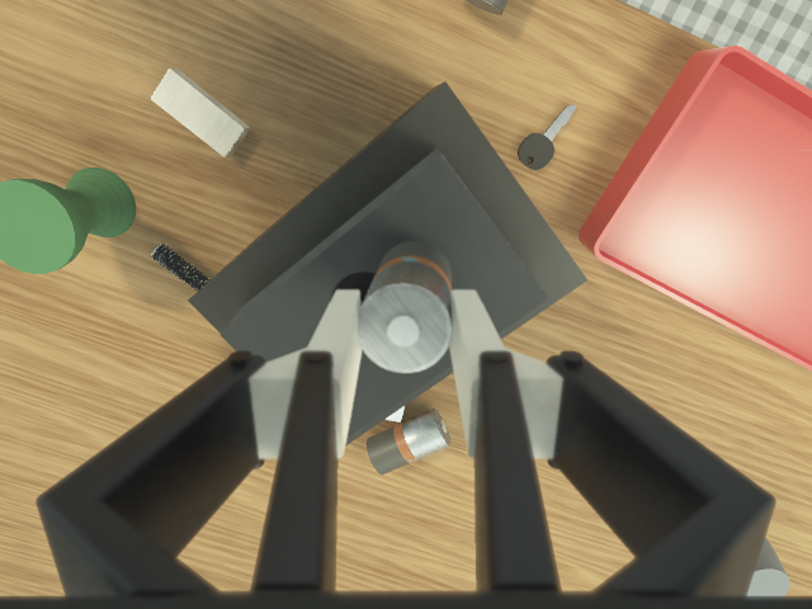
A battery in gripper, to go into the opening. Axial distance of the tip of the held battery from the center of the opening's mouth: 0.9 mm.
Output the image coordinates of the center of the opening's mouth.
[365, 306]
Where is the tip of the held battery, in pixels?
[414, 276]
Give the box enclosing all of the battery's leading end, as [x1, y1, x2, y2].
[378, 240, 451, 310]
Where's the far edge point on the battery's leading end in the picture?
[410, 310]
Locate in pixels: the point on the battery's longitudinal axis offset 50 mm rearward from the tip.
[403, 330]
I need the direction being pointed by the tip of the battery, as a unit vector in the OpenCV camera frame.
[0.07, -0.34, 0.94]
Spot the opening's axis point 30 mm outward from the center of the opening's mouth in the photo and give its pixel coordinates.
[357, 341]
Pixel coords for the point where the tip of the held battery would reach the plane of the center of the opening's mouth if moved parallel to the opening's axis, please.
[414, 275]
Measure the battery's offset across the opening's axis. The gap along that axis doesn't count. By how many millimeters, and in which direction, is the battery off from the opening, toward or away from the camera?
14.0 mm toward the camera
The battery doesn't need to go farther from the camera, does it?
Yes, it does.
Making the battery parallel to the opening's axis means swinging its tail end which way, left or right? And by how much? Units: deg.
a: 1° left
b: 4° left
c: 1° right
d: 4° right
d
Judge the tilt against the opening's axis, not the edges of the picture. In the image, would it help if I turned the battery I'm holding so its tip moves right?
No
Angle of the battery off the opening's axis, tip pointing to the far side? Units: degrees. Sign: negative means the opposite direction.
1
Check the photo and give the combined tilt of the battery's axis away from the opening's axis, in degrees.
4°
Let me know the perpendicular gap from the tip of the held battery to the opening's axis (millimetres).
21.4 mm
